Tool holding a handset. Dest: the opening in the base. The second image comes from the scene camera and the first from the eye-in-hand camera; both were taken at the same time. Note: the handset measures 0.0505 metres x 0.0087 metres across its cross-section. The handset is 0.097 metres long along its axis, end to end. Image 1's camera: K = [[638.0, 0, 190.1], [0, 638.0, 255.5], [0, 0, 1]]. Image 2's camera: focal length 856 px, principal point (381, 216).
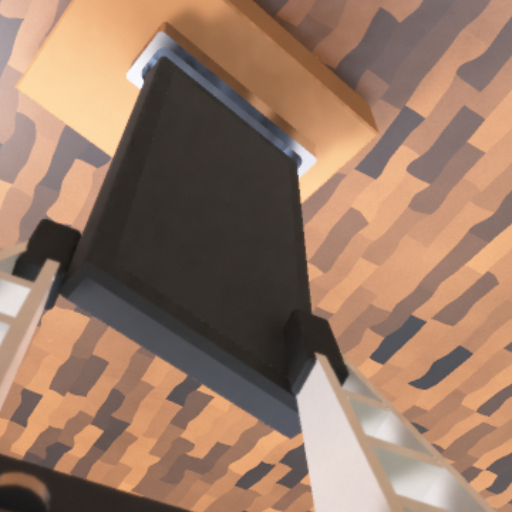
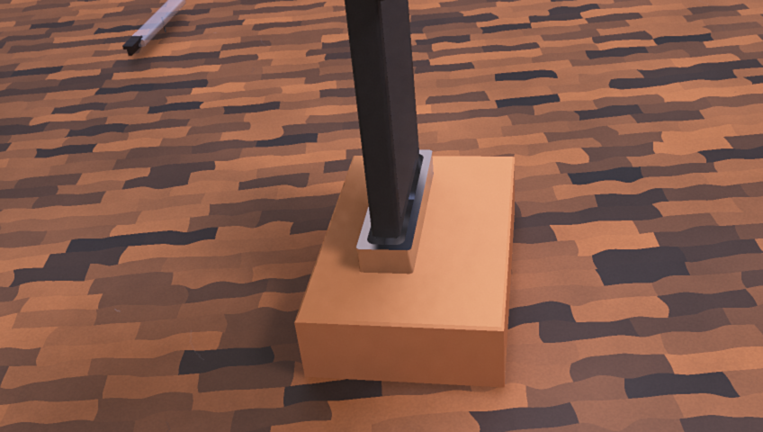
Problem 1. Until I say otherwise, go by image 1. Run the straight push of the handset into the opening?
Yes. It's lined up and straight, so slide it straight in.
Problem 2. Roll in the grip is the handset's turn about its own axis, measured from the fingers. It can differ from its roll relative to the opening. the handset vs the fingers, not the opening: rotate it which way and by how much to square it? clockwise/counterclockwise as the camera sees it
counterclockwise, 17.5°
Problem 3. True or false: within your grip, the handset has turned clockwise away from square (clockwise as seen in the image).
True
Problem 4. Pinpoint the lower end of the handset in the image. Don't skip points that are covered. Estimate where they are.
(224, 120)
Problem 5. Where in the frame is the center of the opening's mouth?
(224, 119)
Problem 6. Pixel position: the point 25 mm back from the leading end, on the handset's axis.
(219, 161)
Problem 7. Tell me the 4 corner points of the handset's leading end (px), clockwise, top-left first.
(164, 59), (292, 162), (278, 176), (151, 75)
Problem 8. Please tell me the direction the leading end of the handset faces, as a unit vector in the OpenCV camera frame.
[0.09, -0.58, 0.81]
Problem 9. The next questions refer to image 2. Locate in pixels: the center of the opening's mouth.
(397, 195)
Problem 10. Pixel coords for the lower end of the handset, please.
(397, 194)
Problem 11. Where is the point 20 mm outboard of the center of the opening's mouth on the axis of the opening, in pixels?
(392, 142)
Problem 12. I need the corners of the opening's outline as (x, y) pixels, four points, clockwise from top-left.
(391, 153), (424, 153), (403, 245), (365, 244)
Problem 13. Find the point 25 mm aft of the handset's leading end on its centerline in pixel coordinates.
(391, 128)
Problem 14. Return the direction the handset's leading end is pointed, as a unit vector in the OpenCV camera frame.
[0.09, 0.82, 0.57]
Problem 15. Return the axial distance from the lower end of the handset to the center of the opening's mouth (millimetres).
0
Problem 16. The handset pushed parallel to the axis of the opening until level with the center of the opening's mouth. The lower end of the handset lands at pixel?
(397, 195)
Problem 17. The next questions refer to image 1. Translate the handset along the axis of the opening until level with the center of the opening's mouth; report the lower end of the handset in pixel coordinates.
(224, 120)
